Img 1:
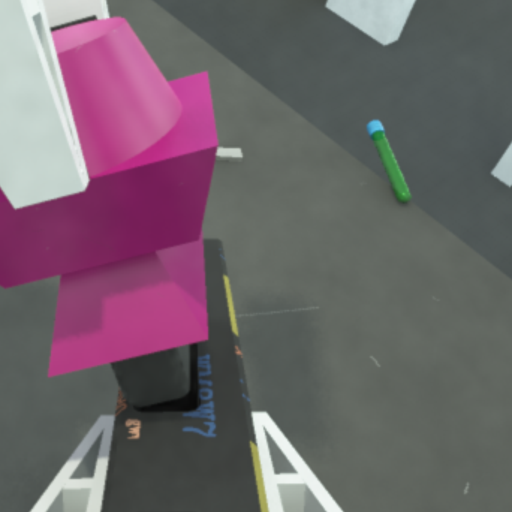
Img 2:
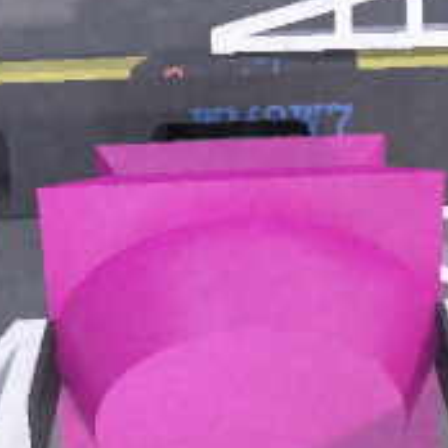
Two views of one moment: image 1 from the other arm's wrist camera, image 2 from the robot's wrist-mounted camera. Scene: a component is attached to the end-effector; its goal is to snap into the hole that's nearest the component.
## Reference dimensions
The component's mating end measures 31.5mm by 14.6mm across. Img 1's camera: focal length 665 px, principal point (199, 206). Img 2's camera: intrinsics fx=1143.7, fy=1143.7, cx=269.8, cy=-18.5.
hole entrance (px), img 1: (167, 372)
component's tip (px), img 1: (162, 362)
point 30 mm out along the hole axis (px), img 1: (165, 255)
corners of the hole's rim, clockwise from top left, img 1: (140, 339), (197, 338), (200, 411), (131, 412)
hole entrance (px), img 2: (230, 158)
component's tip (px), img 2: (241, 168)
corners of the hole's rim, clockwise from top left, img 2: (150, 124), (308, 118), (311, 192), (154, 198)
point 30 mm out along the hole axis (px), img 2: (215, 192)
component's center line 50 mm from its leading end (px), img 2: (246, 313)
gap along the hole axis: 4 mm
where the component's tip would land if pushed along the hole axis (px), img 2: (242, 163)
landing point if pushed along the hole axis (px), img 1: (162, 377)

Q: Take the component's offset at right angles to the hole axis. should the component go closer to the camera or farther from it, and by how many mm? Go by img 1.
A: farther from the camera, 2 mm

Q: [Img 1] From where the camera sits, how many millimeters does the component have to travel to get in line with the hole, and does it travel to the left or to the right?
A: 1 mm, to the right

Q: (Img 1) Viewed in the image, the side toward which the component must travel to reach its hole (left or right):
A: Right

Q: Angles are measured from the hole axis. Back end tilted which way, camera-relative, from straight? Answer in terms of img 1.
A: Toward the camera.

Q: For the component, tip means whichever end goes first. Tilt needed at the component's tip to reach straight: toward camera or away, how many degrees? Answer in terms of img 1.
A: Toward, 4.6°

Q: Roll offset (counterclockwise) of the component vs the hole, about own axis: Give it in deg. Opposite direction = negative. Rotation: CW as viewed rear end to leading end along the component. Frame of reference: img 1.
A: -1.3

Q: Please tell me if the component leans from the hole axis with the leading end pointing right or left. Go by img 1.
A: right

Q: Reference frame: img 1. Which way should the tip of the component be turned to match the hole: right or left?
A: Left
